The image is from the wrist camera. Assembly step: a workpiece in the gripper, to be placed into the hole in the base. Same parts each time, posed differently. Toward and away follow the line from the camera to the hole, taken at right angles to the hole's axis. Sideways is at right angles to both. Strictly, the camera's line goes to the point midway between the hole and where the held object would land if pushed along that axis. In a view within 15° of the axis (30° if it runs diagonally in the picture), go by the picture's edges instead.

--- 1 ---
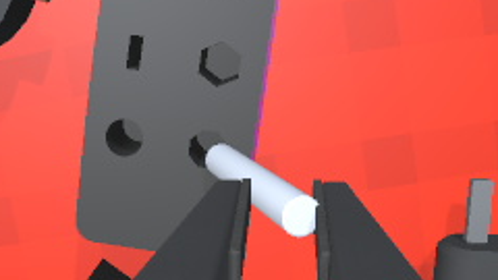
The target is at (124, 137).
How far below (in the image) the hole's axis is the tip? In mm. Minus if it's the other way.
+5.1
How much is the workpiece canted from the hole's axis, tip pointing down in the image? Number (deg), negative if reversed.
-3
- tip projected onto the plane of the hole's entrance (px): (220, 158)

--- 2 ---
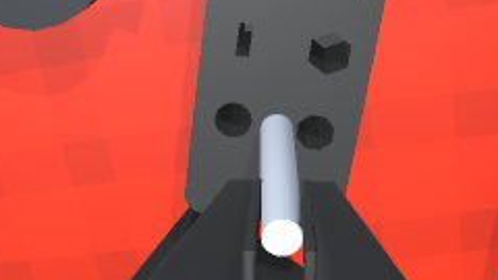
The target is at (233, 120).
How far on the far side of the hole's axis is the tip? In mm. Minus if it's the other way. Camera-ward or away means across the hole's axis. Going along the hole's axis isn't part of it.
-2.6
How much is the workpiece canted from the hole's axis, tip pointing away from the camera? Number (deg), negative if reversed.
-1
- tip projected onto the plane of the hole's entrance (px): (277, 118)

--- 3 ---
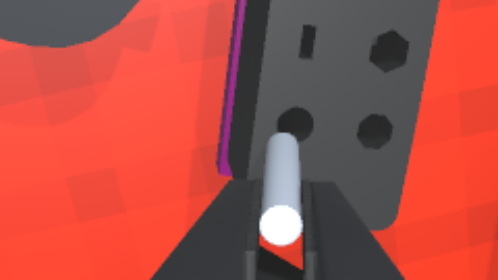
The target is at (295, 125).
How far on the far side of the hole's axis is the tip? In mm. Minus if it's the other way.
+2.0
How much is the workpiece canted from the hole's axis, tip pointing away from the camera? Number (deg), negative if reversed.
+8
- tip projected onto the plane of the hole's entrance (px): (280, 142)

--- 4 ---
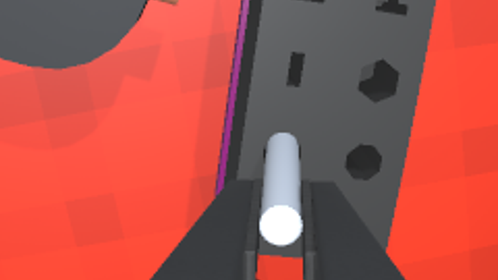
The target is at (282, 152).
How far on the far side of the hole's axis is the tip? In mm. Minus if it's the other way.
-1.7
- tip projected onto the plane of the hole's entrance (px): (281, 145)

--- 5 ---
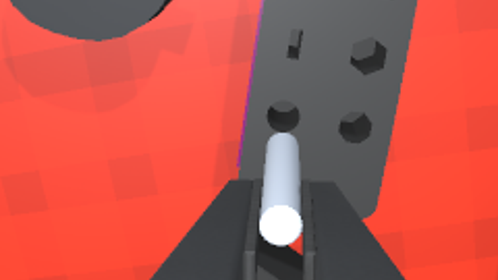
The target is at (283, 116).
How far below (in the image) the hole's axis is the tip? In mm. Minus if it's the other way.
0.0
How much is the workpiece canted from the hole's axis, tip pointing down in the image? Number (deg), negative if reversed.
0
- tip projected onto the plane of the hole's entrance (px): (283, 116)

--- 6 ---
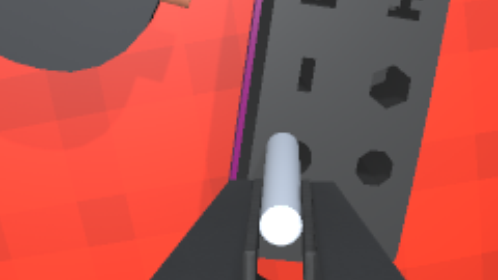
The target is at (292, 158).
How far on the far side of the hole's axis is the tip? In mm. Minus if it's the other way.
-3.4
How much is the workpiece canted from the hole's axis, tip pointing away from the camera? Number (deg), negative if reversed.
+2
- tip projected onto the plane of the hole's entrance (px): (282, 146)

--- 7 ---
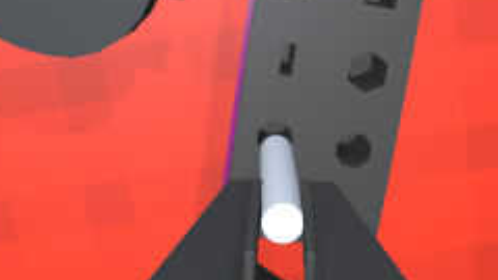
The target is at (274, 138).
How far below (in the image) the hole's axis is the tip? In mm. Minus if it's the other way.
-0.1
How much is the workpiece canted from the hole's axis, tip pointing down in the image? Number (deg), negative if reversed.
0
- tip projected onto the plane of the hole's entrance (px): (274, 138)

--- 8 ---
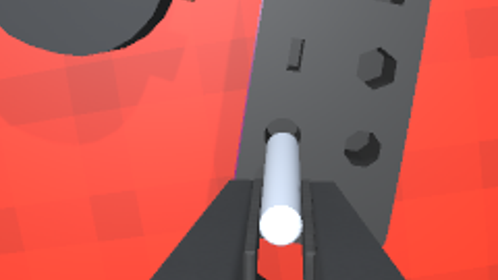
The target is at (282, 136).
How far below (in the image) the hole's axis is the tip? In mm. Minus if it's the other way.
+1.3
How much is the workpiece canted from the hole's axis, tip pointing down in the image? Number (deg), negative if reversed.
-7
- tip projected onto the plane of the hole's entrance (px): (282, 141)
